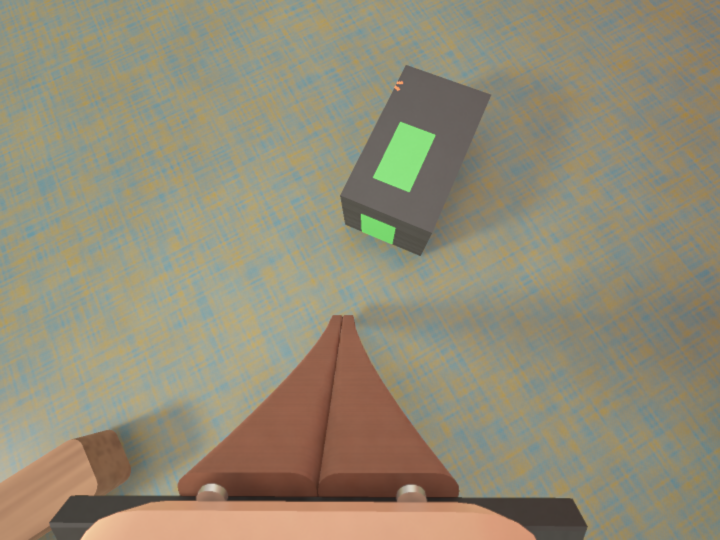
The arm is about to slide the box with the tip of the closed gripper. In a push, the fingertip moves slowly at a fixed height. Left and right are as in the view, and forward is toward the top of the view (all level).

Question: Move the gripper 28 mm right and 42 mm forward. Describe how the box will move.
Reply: It slides, and turns counterclockwise by about 10° (seen from above).

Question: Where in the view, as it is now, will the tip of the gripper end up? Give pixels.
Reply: [411, 221]

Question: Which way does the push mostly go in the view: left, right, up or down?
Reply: up

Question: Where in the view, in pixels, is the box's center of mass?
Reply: [413, 163]
